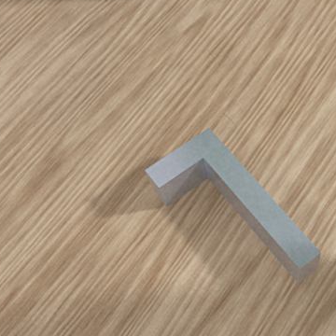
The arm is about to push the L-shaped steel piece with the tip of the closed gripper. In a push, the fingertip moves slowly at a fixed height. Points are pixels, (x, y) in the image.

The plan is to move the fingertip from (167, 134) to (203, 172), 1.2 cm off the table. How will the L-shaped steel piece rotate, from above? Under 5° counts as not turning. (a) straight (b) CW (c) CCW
a
